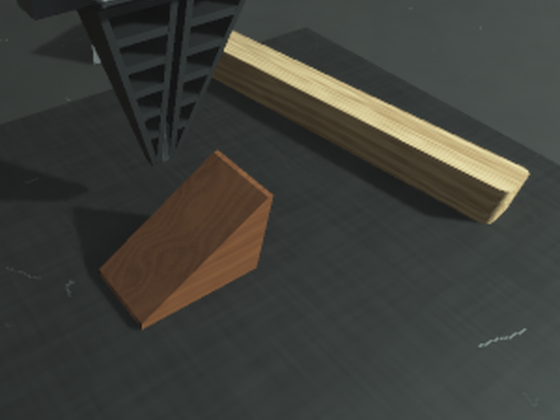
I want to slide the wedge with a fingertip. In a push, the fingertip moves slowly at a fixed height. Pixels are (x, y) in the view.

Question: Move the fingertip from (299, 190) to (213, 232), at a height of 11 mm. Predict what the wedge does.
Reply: It slides along with almost no turn.
